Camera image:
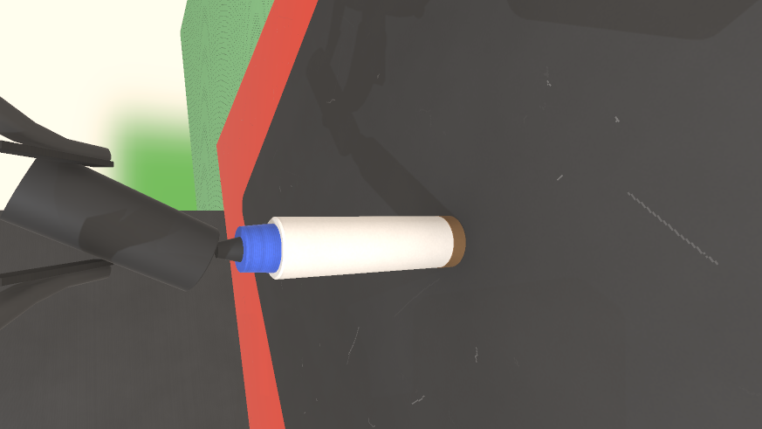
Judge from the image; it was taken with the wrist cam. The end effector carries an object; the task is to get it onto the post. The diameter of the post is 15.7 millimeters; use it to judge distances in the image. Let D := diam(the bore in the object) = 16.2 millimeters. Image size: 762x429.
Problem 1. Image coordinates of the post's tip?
(216, 250)
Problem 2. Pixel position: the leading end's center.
(201, 259)
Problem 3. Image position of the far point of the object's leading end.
(192, 258)
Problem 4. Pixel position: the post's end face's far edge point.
(214, 250)
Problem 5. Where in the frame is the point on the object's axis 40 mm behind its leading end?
(52, 195)
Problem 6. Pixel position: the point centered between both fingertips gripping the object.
(104, 213)
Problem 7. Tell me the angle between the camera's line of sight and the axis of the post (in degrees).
77.1°
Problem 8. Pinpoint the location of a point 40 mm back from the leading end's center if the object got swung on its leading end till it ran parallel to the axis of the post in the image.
(32, 267)
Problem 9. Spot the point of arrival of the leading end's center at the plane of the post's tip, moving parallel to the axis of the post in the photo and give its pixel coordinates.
(217, 258)
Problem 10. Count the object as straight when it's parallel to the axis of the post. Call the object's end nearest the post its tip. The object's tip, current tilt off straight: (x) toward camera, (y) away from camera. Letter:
y
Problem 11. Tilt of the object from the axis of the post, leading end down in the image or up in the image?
Down
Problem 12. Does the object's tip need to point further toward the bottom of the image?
No
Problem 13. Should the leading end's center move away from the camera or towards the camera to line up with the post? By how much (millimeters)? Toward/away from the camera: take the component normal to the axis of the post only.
Away, 1 mm
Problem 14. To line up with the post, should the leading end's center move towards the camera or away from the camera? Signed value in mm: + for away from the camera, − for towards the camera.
1
